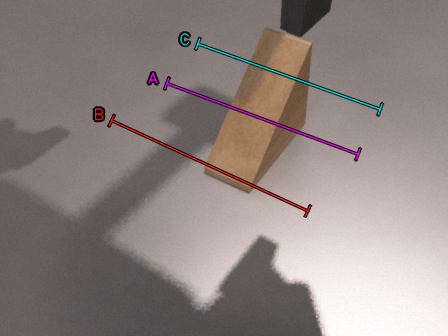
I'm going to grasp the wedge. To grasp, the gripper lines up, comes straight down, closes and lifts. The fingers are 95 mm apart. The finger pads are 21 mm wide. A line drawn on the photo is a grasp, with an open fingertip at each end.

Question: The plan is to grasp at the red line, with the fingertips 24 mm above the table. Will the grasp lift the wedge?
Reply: No.
